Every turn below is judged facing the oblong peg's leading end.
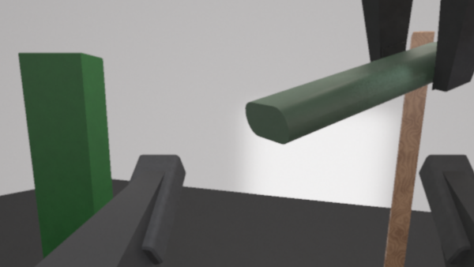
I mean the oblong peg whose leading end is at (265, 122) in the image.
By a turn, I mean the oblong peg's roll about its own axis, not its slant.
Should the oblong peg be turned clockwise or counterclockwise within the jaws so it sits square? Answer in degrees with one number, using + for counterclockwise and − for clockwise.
-8
